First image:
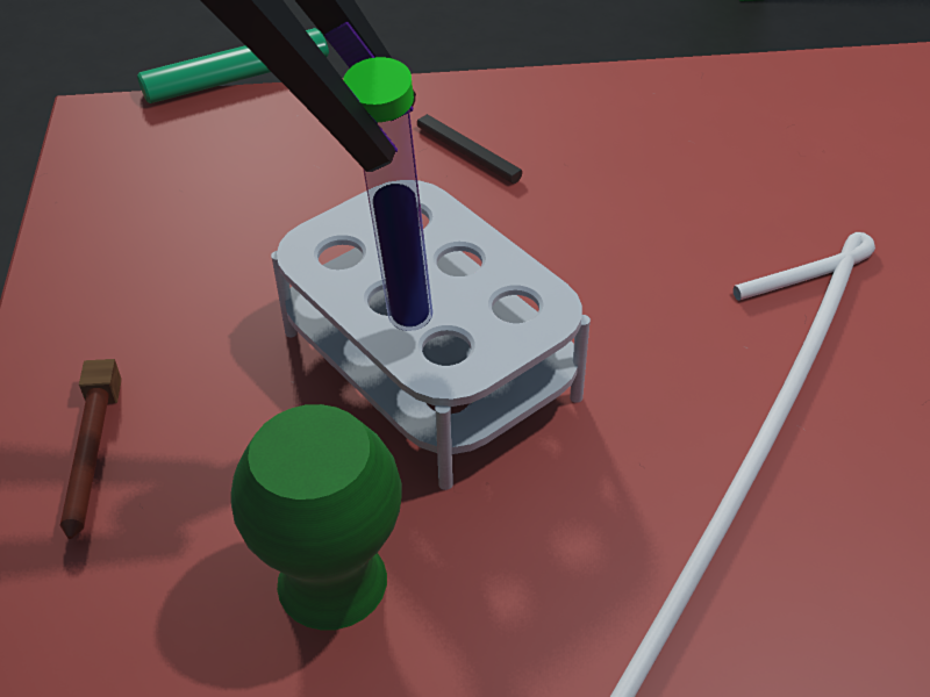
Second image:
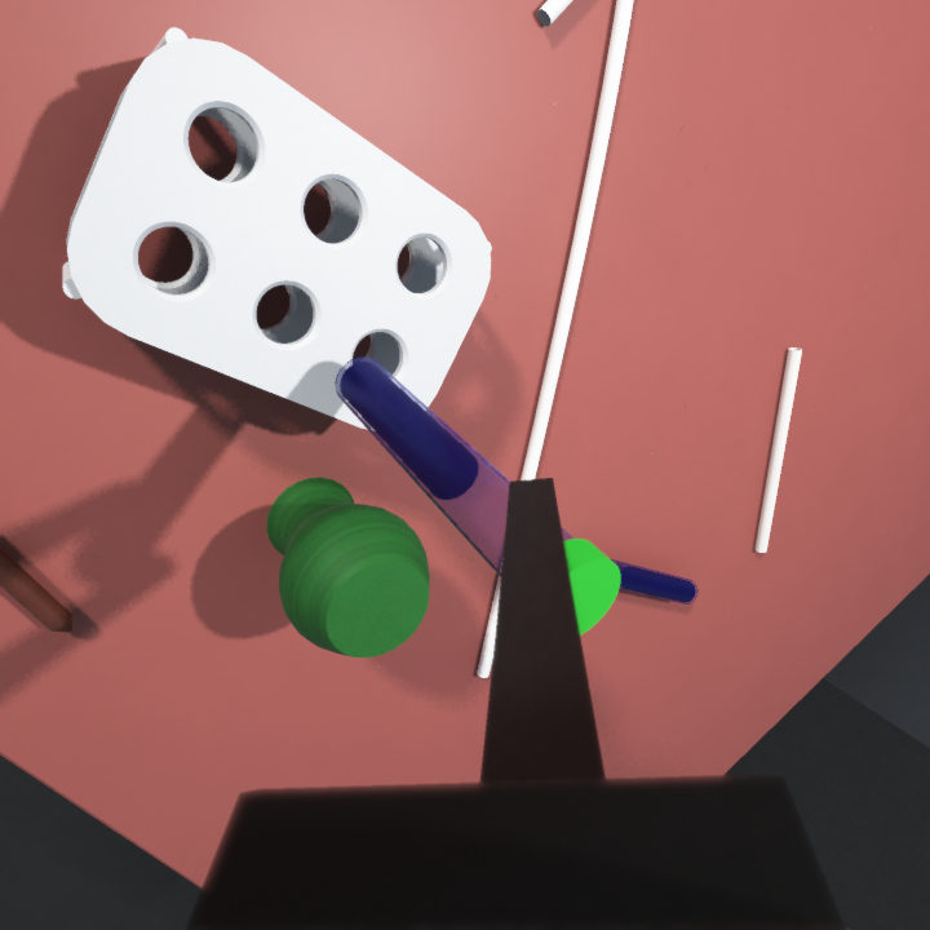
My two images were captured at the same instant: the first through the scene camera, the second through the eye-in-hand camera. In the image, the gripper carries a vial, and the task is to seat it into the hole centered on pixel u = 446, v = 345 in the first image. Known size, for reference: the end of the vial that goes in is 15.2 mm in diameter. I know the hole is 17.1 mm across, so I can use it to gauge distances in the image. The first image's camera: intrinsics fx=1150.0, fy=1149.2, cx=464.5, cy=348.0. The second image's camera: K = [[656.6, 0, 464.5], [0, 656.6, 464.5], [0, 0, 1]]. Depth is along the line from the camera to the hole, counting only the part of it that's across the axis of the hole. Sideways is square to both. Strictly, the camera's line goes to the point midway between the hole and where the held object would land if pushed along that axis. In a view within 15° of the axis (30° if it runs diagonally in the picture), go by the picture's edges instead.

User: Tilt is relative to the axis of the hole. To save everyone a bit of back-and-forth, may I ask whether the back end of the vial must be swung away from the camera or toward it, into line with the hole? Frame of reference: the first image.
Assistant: Away
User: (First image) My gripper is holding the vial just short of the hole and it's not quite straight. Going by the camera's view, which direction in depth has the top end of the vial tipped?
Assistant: Toward the camera
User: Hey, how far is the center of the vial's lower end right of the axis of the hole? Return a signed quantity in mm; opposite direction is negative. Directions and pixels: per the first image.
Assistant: -11.6
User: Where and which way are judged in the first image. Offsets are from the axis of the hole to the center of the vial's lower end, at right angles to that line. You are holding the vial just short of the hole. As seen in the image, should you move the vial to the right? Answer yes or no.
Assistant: Yes
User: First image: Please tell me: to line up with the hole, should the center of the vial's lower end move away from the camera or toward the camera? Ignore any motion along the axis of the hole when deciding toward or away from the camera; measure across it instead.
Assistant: toward
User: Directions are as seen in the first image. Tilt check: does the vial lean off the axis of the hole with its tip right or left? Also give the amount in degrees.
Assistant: right, 3°
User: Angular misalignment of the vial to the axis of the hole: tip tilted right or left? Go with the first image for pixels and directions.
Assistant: right
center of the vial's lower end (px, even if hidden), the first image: (410, 314)
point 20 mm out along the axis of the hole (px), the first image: (444, 303)
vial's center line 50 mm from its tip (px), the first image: (396, 214)
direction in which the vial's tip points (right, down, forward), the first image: [0.05, 0.58, 0.81]
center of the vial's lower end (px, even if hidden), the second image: (358, 380)
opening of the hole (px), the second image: (379, 360)
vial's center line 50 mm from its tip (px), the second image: (440, 462)
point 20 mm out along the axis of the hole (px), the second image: (406, 375)
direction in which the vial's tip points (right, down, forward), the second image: [-0.50, -0.48, 0.72]
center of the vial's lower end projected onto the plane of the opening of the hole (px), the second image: (344, 370)
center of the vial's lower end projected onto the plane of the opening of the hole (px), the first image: (412, 340)
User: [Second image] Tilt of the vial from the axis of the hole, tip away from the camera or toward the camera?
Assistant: toward
